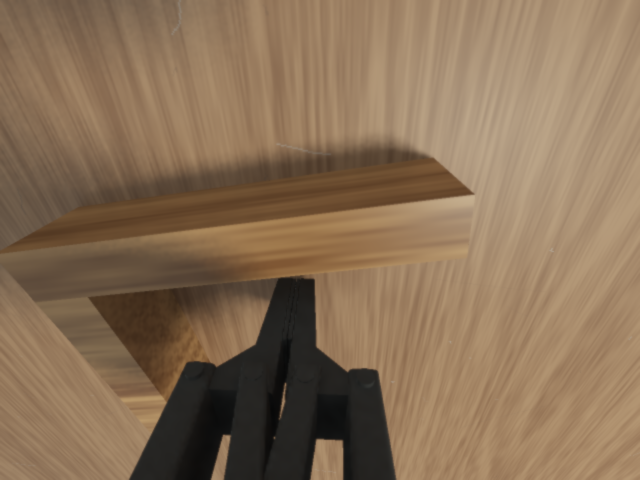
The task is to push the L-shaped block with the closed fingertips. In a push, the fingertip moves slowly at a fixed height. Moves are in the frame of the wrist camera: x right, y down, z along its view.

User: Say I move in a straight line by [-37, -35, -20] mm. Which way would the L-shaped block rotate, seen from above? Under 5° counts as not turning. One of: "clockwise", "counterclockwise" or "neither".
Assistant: counterclockwise
